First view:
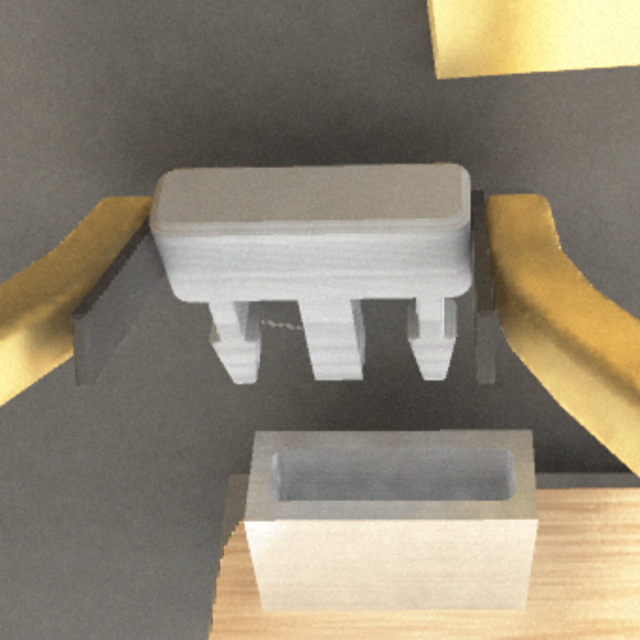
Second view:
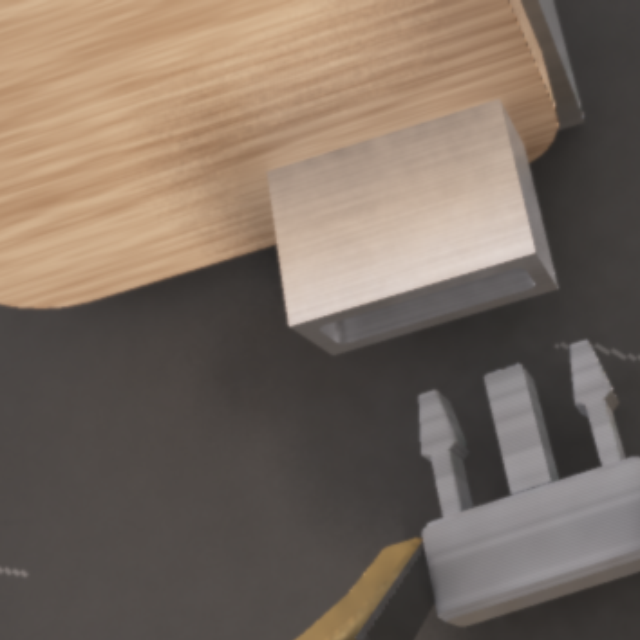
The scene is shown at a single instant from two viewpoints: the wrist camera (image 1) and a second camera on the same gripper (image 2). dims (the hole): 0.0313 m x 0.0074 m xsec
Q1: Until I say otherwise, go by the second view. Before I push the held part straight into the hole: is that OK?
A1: No. Tilt the held part's back end 5° away from the camera, pivoting on its leading end. Shift the held part 9.5 mm left and 8.8 mm towards the camera. Then slide it straight in.
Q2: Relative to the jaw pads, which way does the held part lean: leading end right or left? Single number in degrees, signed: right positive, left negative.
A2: -1
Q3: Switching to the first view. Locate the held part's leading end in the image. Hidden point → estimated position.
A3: (341, 359)
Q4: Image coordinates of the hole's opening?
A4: (393, 474)
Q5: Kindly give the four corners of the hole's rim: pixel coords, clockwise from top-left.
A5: (273, 448), (513, 448), (516, 500), (267, 501)
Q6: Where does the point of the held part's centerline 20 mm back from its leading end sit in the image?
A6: (324, 271)
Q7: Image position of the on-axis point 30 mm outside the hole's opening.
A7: (389, 334)
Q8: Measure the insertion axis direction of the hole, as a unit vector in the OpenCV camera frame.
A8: [-0.03, 0.73, 0.68]
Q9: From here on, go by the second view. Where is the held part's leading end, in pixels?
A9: (508, 375)
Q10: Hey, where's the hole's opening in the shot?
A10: (428, 306)
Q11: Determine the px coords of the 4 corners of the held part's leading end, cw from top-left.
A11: (417, 395), (587, 339), (596, 356), (433, 409)
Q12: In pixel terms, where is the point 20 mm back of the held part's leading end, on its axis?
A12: (537, 494)
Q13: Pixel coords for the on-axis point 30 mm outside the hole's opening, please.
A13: (466, 501)
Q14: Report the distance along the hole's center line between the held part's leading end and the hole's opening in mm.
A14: 9.4 mm
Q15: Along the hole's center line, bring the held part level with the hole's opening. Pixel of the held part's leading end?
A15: (496, 321)
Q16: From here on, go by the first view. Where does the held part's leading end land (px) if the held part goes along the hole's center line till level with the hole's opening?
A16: (344, 400)
